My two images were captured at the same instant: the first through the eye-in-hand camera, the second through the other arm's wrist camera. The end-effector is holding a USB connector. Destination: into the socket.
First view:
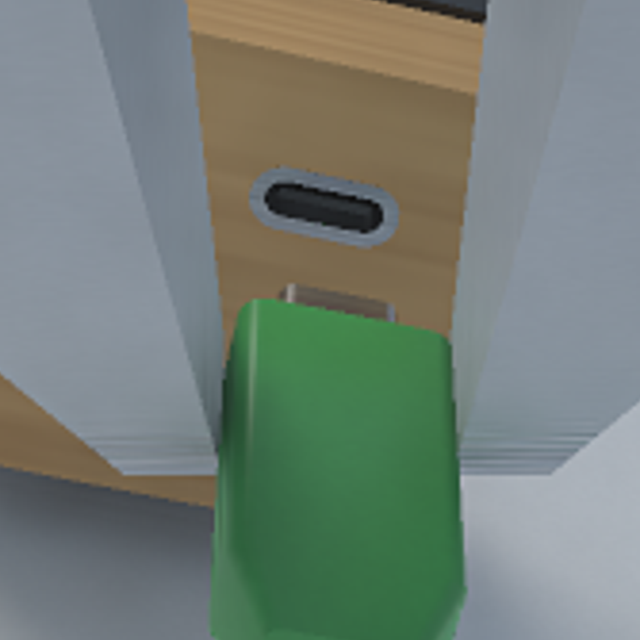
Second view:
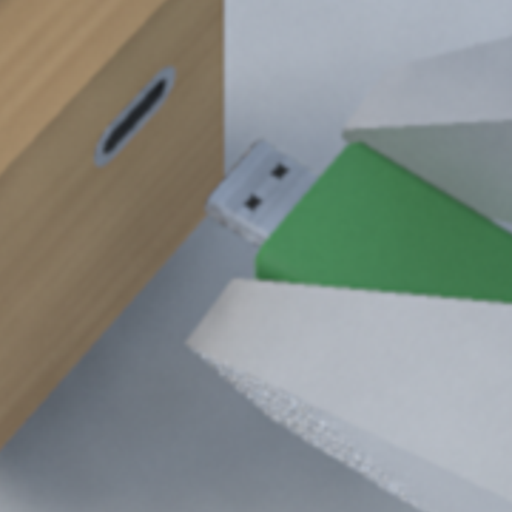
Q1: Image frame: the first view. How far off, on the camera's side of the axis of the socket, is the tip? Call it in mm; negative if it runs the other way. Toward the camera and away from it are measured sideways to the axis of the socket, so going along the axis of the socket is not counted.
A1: -2.7
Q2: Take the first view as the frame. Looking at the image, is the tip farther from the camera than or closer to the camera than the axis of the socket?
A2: Farther
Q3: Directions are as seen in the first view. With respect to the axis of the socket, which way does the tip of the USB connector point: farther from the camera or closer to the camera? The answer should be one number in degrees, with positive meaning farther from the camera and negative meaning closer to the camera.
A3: -1
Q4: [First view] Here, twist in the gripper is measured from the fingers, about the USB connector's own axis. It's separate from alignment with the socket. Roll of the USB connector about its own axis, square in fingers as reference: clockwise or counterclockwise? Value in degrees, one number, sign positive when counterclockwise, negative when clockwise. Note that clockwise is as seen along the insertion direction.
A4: -13
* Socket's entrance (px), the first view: (324, 207)
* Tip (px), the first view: (336, 306)
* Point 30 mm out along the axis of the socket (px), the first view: (324, 447)
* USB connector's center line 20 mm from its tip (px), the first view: (336, 476)
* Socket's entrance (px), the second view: (134, 115)
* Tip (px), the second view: (232, 174)
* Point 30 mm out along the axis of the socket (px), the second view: (445, 307)
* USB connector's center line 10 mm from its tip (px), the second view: (334, 238)
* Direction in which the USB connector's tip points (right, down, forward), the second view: [-0.79, -0.48, 0.39]
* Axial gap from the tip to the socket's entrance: 8.8 mm
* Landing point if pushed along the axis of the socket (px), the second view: (146, 121)
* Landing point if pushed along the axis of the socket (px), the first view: (336, 241)
